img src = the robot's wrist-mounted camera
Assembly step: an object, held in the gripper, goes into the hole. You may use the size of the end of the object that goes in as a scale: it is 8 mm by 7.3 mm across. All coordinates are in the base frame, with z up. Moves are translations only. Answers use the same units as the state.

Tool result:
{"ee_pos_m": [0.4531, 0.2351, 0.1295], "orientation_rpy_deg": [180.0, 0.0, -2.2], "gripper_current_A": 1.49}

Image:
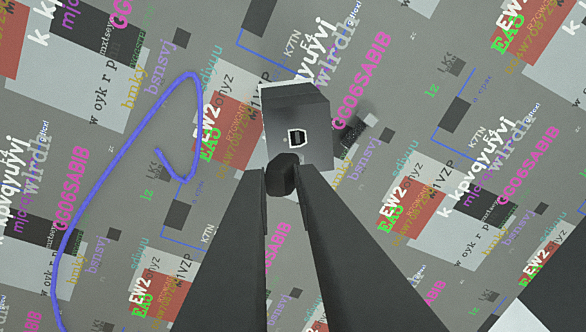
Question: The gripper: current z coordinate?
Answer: 0.1295 m
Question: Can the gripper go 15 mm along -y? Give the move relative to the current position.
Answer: [0.0000, -0.0150, 0.0000]
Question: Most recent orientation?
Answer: [180.0, 0.0, -2.2]
